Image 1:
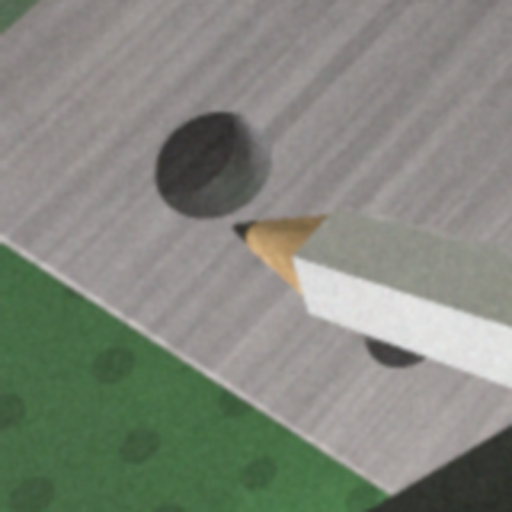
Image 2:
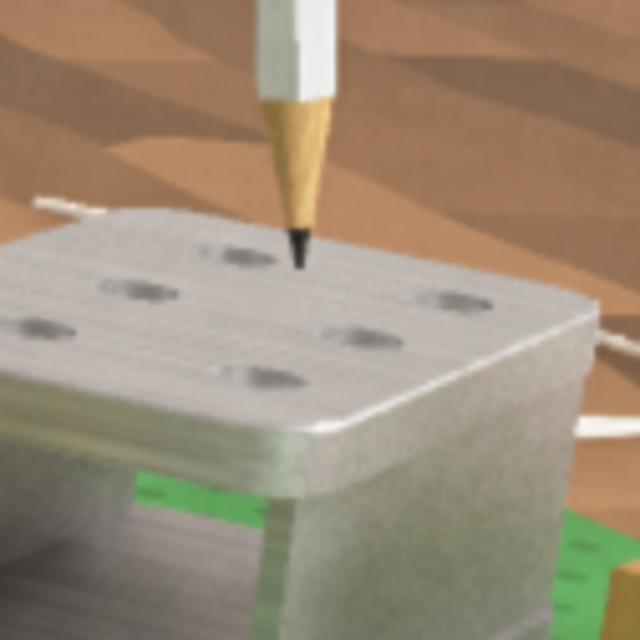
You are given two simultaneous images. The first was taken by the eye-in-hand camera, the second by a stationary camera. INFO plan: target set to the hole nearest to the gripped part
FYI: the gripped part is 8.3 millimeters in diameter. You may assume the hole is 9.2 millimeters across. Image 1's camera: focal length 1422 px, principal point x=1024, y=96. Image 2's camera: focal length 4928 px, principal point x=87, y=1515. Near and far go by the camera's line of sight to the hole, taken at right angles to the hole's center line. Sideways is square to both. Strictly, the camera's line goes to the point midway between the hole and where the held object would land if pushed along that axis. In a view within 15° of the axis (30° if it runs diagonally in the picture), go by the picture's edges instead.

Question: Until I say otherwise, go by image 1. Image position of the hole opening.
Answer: x=215, y=165
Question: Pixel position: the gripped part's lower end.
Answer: x=237, y=228
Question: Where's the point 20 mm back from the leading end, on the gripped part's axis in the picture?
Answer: x=374, y=270
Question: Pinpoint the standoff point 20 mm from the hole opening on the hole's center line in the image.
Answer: x=338, y=239
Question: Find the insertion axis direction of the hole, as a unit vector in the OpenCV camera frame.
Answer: [-0.78, -0.25, 0.57]
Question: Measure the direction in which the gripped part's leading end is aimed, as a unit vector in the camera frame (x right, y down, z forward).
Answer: [-0.79, -0.09, 0.60]
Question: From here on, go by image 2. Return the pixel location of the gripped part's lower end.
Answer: x=299, y=268
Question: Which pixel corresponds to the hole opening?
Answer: x=261, y=377
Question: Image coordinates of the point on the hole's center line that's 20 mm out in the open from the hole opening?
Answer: x=286, y=172
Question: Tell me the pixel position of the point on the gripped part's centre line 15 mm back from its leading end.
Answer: x=296, y=112
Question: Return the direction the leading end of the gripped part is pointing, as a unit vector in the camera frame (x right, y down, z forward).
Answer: [0.04, 0.87, 0.49]
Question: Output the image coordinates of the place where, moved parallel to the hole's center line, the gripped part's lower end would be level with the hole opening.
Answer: x=284, y=386
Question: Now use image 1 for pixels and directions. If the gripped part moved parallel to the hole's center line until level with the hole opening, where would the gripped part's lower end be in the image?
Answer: x=170, y=185
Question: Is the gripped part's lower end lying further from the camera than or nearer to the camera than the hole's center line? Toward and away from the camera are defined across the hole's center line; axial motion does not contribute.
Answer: nearer
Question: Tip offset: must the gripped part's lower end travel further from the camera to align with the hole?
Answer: yes
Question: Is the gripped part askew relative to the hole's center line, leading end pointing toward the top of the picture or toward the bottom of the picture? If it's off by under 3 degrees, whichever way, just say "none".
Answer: down
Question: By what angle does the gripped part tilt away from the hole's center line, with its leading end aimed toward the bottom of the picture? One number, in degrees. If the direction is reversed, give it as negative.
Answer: 7
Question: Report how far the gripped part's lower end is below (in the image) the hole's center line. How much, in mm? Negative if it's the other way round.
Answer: 3.1
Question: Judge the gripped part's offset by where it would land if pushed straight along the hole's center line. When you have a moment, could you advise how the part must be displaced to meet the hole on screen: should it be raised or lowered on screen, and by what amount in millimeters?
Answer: Raised, 3.1 mm
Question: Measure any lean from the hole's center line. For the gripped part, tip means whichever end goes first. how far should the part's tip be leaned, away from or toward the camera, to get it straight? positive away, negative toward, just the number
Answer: -6°
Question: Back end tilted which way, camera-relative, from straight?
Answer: Toward the camera.
